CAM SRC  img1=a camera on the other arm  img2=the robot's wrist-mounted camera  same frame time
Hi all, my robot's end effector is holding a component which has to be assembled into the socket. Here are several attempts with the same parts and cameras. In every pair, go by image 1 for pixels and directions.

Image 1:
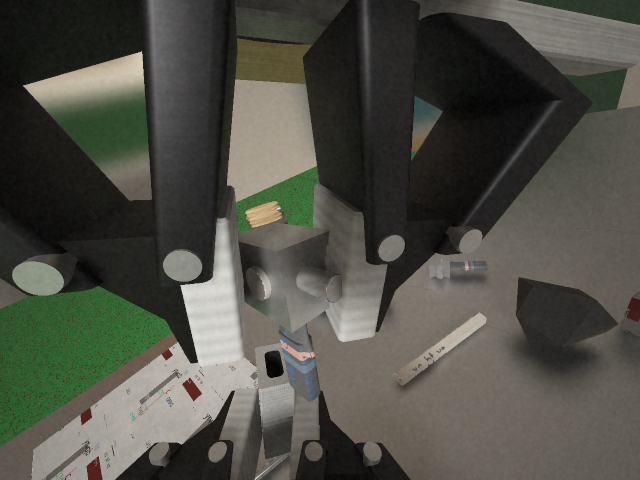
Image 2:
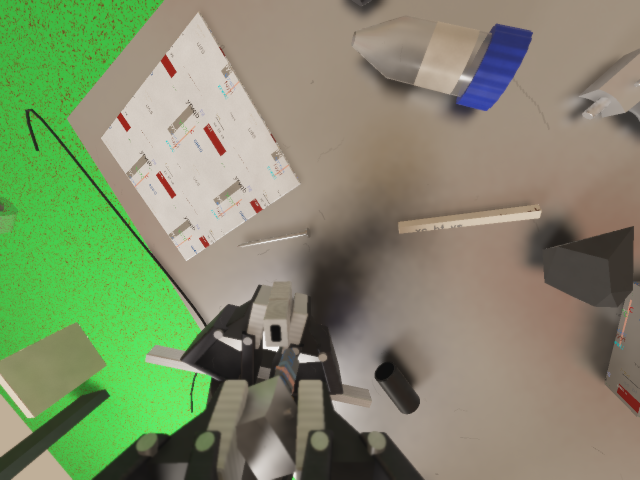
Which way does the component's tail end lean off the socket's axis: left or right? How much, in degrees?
Left, 9°
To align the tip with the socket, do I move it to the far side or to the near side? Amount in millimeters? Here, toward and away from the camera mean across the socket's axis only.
Far side, 10 mm
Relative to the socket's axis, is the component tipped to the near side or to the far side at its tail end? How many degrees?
Far side, 7°
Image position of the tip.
[304, 388]
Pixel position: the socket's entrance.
[273, 363]
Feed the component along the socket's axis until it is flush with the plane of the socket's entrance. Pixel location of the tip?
[304, 393]

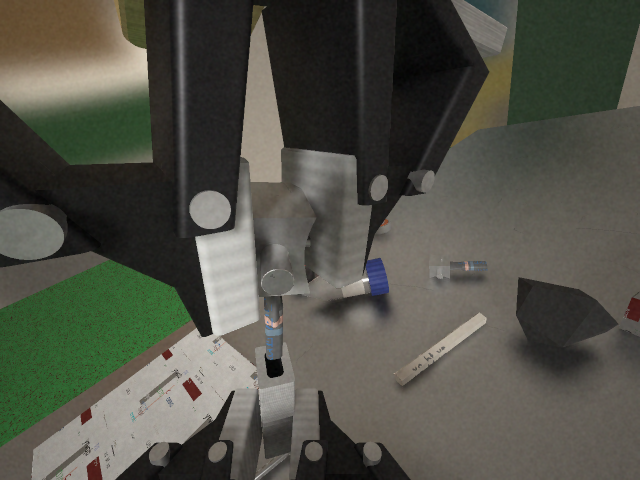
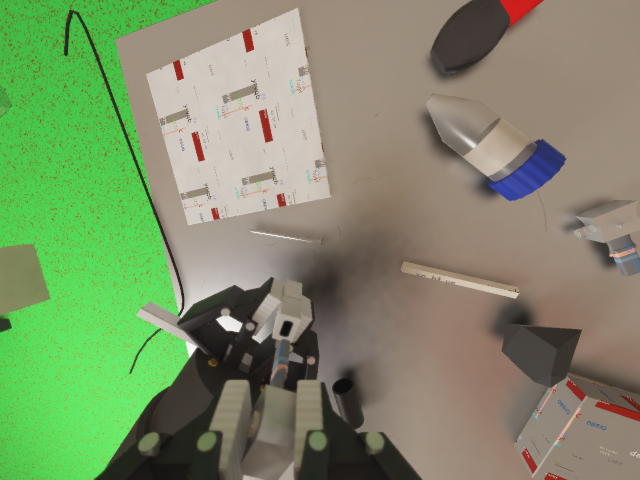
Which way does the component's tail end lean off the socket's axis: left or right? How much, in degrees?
Right, 1°
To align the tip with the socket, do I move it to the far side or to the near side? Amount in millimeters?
Far side, 2 mm
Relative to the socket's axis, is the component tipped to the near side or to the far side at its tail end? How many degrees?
Near side, 5°
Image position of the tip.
[273, 345]
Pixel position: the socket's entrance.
[273, 363]
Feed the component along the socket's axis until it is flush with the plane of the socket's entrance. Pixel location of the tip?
[274, 369]

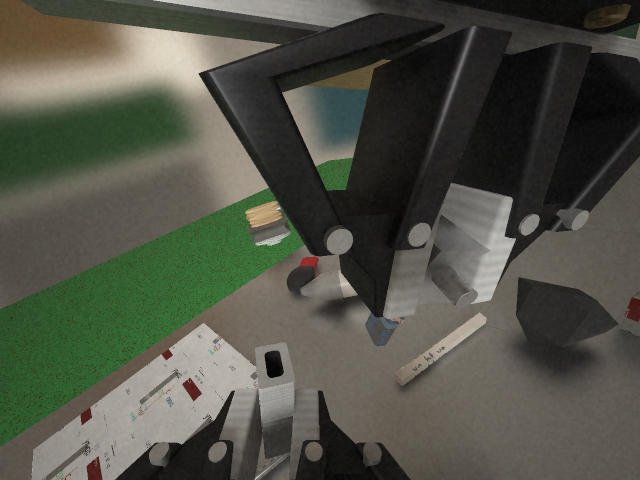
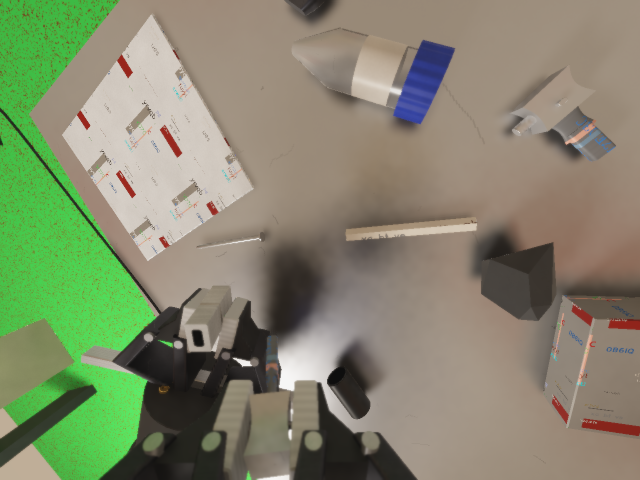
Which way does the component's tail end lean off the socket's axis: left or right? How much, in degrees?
Right, 10°
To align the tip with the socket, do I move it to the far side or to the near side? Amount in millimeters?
Near side, 14 mm
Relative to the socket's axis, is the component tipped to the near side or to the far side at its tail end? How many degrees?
Near side, 9°
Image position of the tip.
[374, 334]
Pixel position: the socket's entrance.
[273, 363]
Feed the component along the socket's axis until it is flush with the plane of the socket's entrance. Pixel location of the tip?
[373, 341]

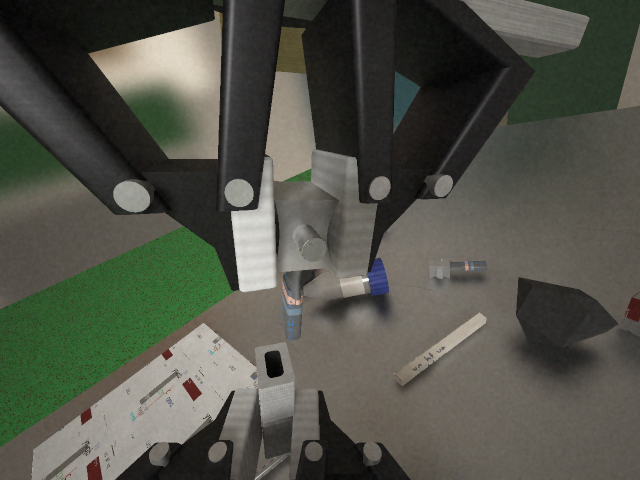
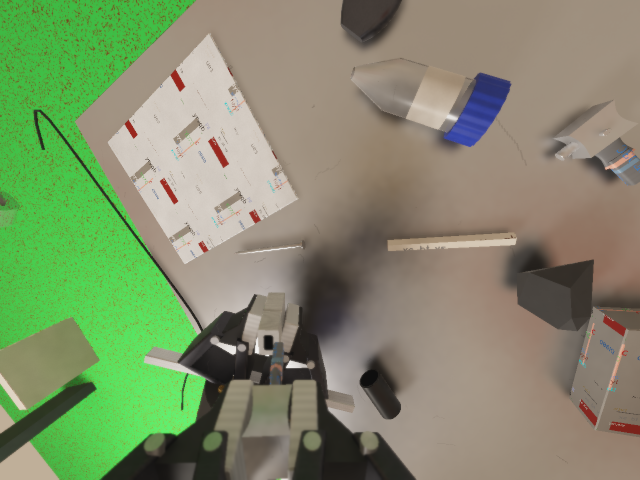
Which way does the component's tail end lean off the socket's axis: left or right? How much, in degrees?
Right, 2°
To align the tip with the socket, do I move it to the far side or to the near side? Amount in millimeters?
Near side, 5 mm
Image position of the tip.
[290, 329]
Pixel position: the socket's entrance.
[273, 363]
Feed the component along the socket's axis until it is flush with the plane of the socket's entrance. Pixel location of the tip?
[291, 349]
